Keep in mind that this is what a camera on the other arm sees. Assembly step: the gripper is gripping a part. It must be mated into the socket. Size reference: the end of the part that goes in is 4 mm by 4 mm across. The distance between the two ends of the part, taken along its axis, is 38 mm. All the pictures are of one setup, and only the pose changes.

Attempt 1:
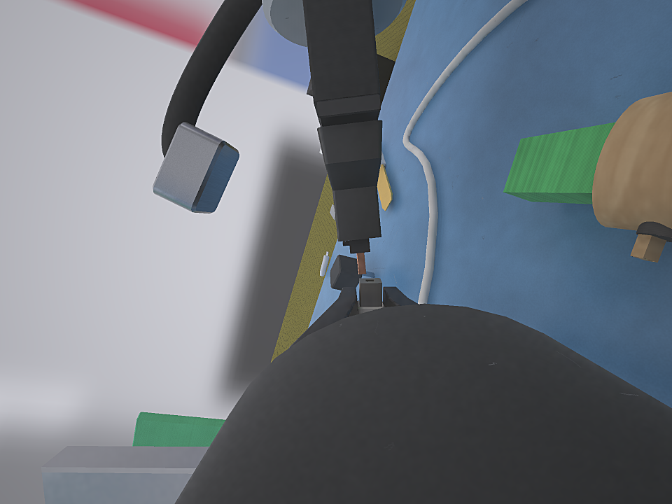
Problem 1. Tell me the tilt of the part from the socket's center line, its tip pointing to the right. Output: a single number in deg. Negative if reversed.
5
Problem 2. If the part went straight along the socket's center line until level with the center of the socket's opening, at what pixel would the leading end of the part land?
(362, 280)
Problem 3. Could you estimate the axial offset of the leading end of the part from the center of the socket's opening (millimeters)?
3 mm

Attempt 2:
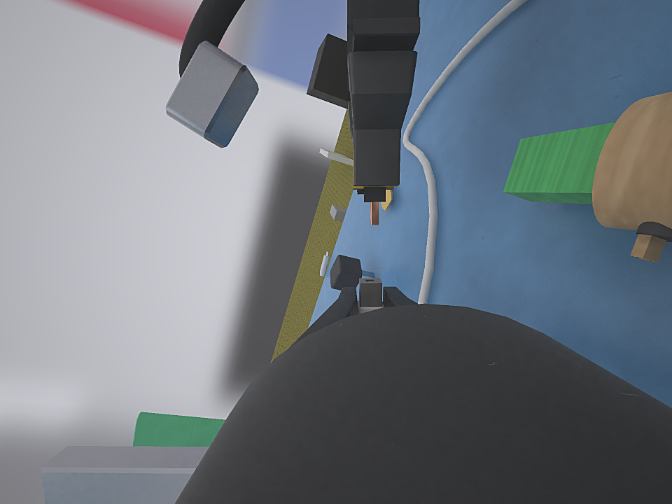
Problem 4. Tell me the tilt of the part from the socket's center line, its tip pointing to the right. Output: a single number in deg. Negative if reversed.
0
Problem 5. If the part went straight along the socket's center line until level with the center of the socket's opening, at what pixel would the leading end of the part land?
(374, 280)
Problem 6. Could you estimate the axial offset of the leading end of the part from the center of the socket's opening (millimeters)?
29 mm

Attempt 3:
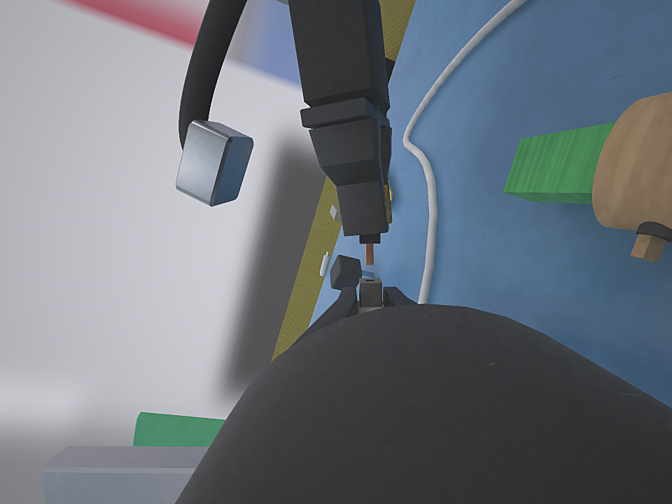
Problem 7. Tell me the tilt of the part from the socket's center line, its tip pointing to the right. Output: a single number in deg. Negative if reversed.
0
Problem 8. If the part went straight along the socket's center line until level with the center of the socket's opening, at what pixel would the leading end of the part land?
(369, 280)
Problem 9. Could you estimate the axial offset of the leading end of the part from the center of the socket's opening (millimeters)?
8 mm

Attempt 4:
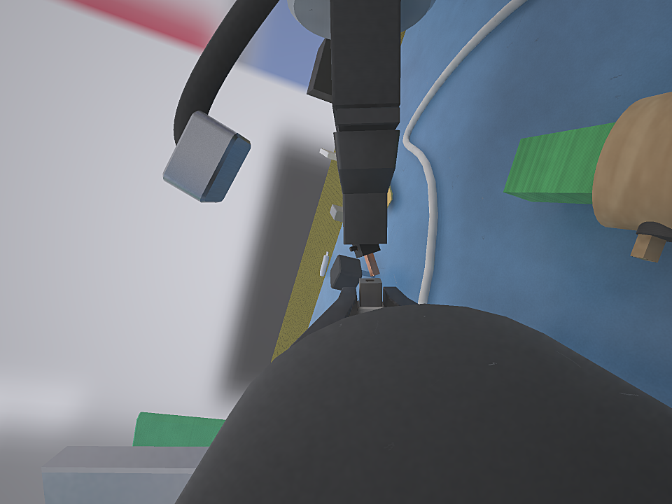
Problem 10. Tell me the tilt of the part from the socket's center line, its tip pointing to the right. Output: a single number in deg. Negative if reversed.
18
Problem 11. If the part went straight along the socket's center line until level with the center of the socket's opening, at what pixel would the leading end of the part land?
(375, 280)
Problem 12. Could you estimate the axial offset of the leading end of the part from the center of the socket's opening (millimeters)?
3 mm

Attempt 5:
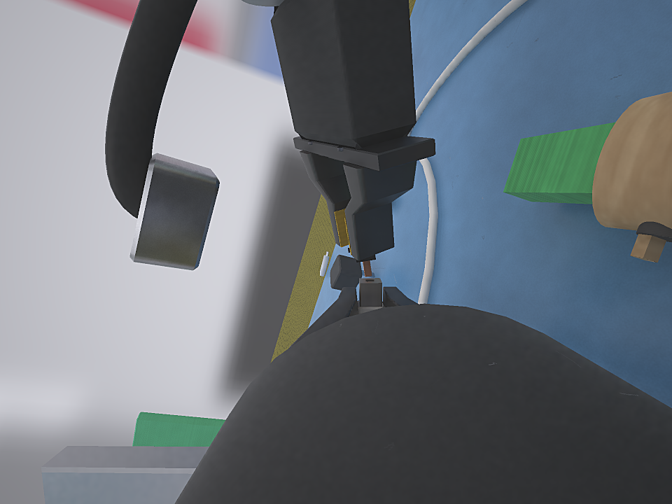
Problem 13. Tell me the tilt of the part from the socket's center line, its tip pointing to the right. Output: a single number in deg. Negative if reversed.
7
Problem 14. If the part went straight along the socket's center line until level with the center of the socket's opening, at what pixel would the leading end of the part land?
(368, 276)
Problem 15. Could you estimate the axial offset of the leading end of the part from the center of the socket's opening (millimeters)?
1 mm

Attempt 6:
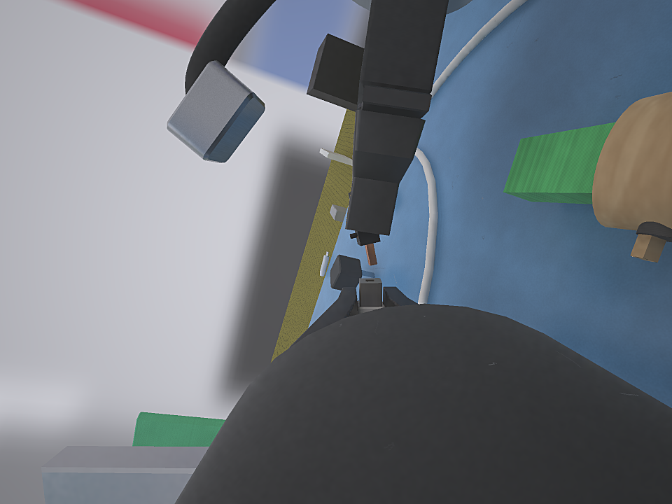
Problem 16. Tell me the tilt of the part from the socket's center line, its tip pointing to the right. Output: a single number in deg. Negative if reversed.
11
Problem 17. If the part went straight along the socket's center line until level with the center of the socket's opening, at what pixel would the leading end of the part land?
(373, 280)
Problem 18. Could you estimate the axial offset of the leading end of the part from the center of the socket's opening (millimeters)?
8 mm

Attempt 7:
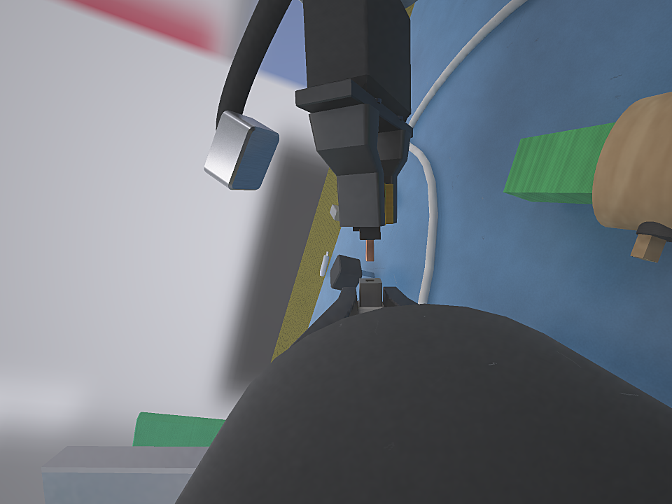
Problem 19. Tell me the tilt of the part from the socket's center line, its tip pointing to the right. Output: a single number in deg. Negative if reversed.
0
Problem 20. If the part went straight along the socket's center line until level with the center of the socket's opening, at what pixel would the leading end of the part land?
(370, 280)
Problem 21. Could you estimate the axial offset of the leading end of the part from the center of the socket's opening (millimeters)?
10 mm

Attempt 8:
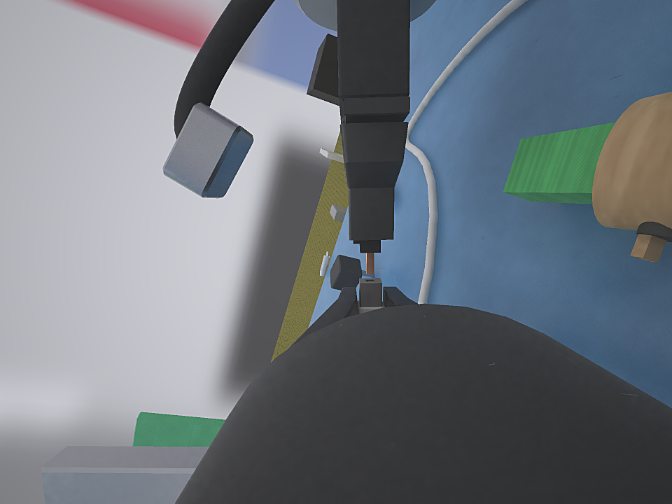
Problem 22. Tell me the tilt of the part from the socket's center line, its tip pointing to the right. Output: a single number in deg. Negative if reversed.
0
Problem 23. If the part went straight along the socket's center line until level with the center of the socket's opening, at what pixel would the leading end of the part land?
(370, 280)
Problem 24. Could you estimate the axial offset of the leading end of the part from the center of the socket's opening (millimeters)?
4 mm
